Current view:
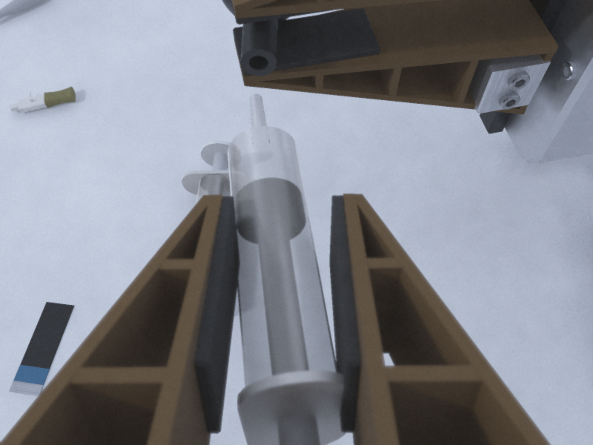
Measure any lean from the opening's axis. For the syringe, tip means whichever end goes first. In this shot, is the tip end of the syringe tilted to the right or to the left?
It's tilted to the left.

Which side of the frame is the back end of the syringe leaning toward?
Right

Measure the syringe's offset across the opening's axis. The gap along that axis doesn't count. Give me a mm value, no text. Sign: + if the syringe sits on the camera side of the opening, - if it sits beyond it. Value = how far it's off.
-1.4

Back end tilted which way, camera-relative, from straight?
Toward the camera.

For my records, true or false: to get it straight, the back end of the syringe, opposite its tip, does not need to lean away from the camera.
False

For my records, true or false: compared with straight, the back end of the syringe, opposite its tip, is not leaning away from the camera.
True
